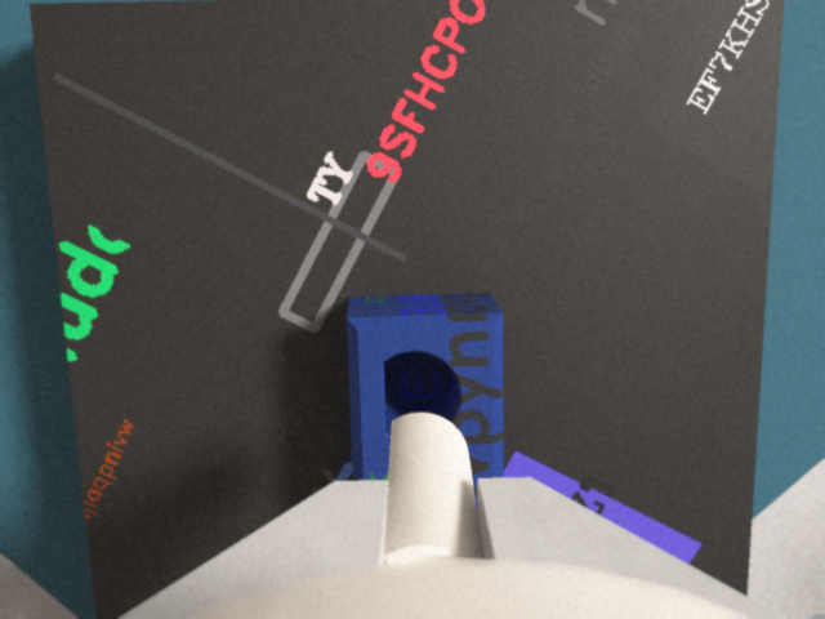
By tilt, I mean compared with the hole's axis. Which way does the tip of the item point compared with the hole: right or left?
Right

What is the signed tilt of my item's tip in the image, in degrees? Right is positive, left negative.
2°

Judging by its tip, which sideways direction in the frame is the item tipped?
Right

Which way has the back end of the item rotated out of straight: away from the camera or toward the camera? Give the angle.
Away from the camera, 2°

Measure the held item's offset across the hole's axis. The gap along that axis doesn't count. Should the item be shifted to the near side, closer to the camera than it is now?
Yes

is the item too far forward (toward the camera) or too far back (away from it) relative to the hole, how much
too far back, 1.8 mm
